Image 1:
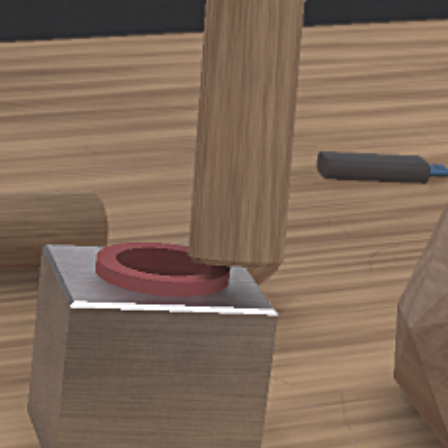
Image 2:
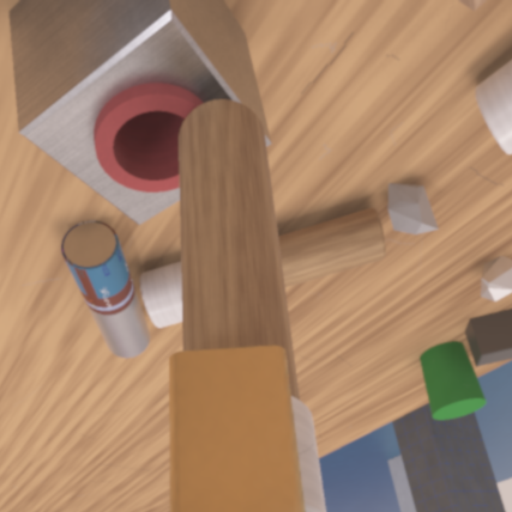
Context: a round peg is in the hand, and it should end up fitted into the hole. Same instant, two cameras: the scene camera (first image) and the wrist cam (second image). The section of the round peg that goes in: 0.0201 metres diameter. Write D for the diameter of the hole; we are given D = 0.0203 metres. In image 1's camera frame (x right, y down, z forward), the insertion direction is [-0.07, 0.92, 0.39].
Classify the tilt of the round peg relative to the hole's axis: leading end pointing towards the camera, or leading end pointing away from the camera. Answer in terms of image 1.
towards
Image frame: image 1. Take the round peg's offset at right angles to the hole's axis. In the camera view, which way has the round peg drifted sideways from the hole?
To the right
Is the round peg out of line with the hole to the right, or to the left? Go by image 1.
right
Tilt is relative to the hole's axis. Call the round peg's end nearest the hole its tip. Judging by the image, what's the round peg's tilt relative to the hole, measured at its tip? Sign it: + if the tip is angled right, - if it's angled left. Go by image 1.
2°
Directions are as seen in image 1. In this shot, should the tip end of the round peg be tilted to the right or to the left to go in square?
It should be tilted to the left.
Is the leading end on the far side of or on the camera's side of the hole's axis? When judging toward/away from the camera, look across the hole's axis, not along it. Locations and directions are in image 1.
camera's side
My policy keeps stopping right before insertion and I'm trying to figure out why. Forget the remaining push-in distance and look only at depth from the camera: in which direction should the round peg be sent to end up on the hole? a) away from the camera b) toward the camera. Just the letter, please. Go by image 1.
a
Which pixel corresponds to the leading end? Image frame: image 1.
(235, 263)
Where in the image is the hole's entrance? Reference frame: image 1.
(163, 261)
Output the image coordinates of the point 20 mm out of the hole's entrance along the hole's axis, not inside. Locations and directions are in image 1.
(173, 170)
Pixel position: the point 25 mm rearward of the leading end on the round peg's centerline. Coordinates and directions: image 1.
(244, 144)
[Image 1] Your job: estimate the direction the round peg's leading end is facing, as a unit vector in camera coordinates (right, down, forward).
[-0.05, 0.98, 0.18]
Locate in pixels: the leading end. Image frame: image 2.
(221, 139)
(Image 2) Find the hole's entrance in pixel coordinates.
(156, 148)
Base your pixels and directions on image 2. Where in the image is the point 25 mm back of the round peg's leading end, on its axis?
(227, 213)
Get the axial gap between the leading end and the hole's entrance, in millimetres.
2.1
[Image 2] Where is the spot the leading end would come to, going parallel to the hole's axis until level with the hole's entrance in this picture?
(220, 132)
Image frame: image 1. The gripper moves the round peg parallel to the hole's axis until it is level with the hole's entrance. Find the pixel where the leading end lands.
(234, 273)
